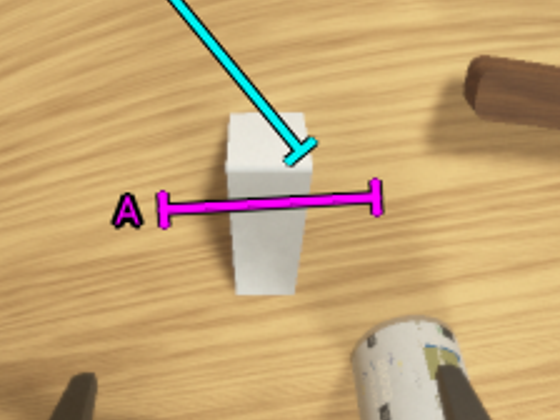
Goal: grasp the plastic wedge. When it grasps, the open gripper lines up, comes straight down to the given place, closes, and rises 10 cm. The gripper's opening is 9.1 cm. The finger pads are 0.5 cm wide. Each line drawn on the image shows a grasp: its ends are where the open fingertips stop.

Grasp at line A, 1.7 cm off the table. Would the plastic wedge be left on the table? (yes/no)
no
